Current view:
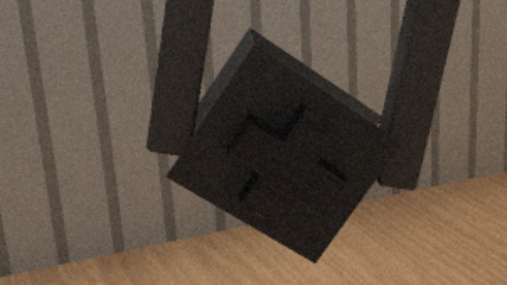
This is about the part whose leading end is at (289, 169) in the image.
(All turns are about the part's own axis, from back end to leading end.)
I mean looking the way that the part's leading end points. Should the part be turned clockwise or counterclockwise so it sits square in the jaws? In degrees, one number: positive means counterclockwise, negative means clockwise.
-24
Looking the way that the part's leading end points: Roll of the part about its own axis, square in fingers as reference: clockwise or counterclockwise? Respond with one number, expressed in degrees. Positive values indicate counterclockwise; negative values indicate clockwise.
24
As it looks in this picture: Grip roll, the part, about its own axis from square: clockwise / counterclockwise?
Clockwise
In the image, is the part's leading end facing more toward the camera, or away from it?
Toward
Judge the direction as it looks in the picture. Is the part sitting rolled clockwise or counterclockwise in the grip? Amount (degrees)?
24° clockwise
